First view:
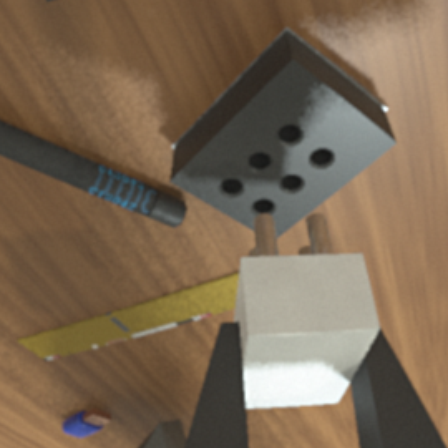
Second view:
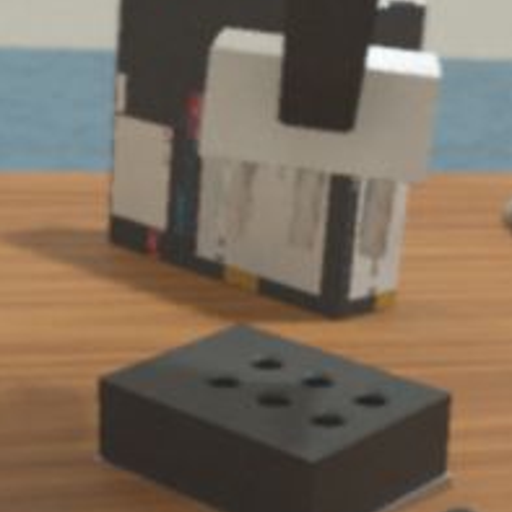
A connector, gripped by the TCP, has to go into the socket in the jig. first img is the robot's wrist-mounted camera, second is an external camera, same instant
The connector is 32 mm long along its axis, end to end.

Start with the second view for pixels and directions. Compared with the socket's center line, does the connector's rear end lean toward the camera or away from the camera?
Away
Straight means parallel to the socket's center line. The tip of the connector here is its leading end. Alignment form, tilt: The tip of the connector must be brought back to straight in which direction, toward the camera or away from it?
The tip must be brought back 4° away from the camera.
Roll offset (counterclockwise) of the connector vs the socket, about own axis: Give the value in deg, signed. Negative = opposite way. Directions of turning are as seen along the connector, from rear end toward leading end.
37
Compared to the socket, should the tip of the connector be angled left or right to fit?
Right.
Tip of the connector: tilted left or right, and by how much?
Left by 6°
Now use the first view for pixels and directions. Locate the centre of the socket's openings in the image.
(276, 173)
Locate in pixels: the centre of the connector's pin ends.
(283, 251)
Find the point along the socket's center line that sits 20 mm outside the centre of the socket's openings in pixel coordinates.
(280, 225)
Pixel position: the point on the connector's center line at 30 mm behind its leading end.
(298, 365)
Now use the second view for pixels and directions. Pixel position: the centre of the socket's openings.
(296, 389)
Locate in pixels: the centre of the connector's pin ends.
(303, 237)
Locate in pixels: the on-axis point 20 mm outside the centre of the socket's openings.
(299, 284)
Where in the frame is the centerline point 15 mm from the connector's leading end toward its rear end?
(314, 152)
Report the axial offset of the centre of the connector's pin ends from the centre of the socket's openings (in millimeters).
28.6 mm
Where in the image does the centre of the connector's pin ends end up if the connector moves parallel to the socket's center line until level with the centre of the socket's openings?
(297, 388)
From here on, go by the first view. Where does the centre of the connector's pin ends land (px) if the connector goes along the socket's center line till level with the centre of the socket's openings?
(277, 174)
